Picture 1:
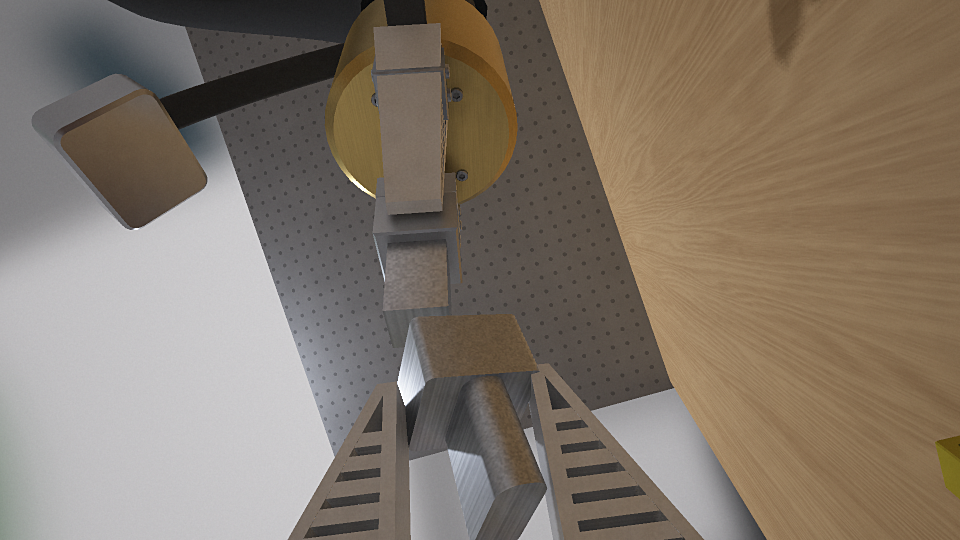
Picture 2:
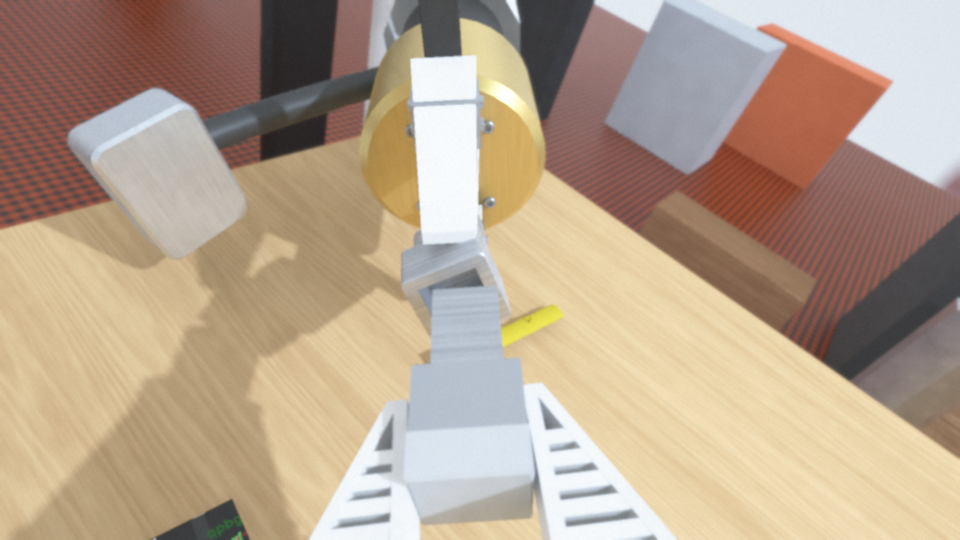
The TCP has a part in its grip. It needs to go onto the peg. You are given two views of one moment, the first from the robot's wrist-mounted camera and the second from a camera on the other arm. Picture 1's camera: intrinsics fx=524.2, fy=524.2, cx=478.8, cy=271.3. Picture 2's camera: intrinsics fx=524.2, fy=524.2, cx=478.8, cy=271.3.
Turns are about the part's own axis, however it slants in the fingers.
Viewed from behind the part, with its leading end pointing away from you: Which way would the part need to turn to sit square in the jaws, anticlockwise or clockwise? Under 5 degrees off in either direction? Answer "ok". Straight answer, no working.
anticlockwise
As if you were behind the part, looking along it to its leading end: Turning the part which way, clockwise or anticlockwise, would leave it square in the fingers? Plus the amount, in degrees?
18 degrees anticlockwise
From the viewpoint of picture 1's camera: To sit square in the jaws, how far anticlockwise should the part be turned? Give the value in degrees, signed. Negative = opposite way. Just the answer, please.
18
